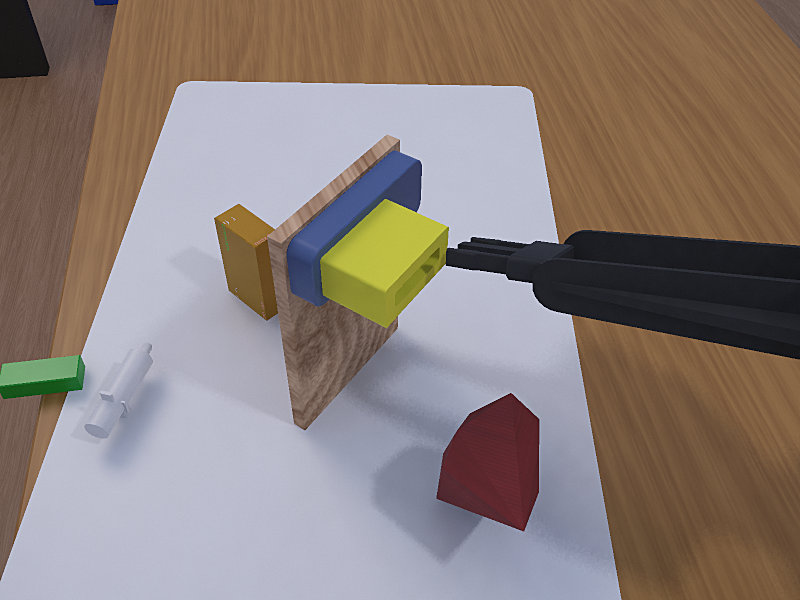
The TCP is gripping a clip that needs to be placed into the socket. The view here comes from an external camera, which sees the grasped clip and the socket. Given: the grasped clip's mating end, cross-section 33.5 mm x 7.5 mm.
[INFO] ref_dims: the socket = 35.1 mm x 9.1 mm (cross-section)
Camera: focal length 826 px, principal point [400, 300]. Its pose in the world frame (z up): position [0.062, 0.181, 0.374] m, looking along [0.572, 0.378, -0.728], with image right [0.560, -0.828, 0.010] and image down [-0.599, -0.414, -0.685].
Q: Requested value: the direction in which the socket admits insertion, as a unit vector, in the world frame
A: [0.00, 1.00, 0.00]

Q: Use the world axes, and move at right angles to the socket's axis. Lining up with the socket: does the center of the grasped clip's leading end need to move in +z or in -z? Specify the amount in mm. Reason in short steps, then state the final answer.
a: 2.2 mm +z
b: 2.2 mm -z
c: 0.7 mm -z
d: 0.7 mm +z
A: Move down in the image ≈ 17.9 mm, along [-0.74, 0.00, -0.67]
Move away from the camera ≈ -13.2 mm, along [0.67, 0.00, -0.74]
z: 17.9 × -0.67 + -13.2 × -0.74 = -2.2 mm
So: b

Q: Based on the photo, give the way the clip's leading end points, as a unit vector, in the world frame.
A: [-0.16, 0.96, -0.22]

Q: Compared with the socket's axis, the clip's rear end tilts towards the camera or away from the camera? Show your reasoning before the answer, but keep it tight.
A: If it were straight, the clip would be seen about 70° from end-on
It's seen about 68° from end-on
Its rear end leans 70 - 68 = 2° towards the camera, so its leading end points away from the camera
So: towards

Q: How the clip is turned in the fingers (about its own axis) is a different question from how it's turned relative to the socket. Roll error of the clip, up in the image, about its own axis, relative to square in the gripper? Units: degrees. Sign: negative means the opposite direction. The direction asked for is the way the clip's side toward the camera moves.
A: 7

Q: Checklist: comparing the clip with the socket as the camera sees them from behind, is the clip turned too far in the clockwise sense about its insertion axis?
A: Yes

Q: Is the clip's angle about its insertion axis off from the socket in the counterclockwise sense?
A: No.

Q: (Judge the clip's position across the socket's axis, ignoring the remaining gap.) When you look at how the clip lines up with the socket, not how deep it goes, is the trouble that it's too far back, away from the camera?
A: Yes

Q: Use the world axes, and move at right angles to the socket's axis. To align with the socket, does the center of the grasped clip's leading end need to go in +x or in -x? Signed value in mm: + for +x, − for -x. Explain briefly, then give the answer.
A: Move down in the image ≈ 17.9 mm, along [-0.74, 0.00, -0.67]
Move away from the camera ≈ -13.2 mm, along [0.67, 0.00, -0.74]
x: 17.9 × -0.74 + -13.2 × 0.67 = -22.1 mm
So: -22.1
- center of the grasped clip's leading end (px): [459, 250]
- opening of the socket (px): [417, 276]
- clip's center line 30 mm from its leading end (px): [524, 259]
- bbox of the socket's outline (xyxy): [394, 245, 439, 308]
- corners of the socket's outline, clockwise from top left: [439, 245], [439, 260], [394, 308], [394, 293]
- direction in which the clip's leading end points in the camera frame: [-0.89, -0.15, 0.43]
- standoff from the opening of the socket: 7.6 mm
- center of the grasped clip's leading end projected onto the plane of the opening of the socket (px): [445, 244]
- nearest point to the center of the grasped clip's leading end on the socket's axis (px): [432, 283]
